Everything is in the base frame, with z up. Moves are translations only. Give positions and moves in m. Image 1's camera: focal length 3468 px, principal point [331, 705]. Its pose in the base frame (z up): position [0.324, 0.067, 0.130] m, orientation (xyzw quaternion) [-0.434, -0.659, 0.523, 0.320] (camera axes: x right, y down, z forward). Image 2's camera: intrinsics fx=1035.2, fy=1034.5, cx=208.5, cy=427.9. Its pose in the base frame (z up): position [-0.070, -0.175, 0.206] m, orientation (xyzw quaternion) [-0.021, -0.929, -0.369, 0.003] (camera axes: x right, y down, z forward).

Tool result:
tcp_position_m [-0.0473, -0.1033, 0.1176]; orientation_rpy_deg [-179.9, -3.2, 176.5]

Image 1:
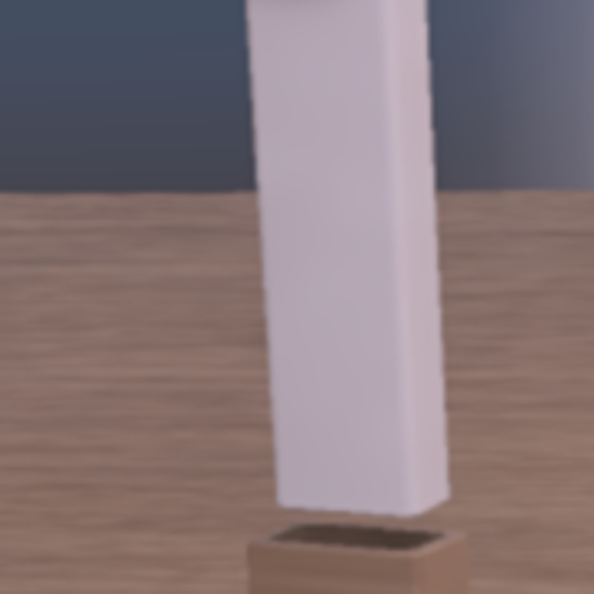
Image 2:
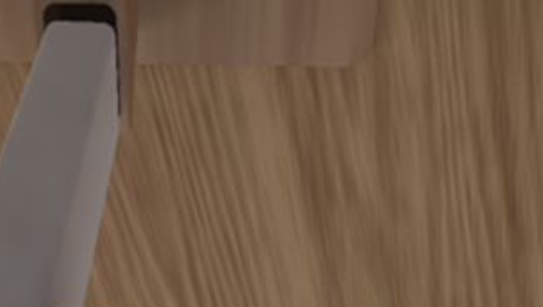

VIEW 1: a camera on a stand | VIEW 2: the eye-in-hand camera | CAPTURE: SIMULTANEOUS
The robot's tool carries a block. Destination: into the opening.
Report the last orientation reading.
[-179.9, -3.2, 176.5]
